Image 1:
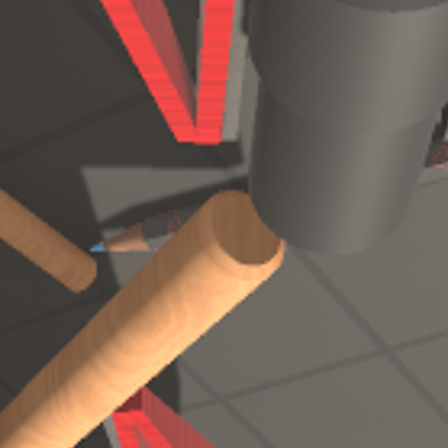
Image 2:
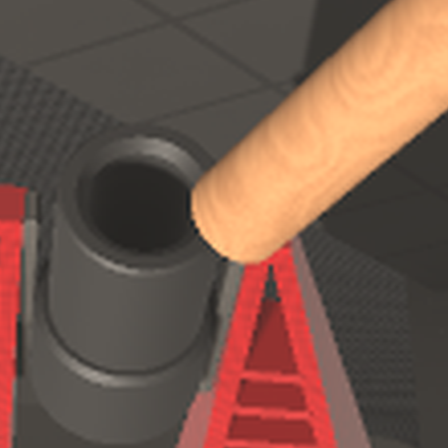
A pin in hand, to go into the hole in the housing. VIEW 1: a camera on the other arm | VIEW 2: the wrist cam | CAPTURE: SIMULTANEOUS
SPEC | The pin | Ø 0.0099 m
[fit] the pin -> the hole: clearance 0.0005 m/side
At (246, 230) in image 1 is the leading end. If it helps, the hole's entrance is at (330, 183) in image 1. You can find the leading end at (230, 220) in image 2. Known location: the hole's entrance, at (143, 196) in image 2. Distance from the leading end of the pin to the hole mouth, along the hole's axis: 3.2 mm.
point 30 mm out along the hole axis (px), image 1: (302, 324)
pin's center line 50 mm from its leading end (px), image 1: (67, 399)
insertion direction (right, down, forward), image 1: [0.00, -0.32, -0.95]
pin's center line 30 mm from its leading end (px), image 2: (412, 61)
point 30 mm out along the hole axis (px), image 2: (172, 20)
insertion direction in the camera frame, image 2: [-0.14, 0.34, 0.93]
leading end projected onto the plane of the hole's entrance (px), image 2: (226, 236)
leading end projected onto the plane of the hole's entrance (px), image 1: (248, 213)

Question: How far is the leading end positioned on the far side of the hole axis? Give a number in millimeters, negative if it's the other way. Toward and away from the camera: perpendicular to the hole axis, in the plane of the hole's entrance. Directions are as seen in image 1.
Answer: -5

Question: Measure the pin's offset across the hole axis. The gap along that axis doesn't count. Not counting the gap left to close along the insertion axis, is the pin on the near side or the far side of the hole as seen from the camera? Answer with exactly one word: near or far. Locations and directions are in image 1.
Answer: near

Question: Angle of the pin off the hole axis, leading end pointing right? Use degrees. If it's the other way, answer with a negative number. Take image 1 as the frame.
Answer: 24

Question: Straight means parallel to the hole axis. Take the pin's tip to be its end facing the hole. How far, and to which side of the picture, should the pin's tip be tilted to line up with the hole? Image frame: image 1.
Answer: 24° to the left
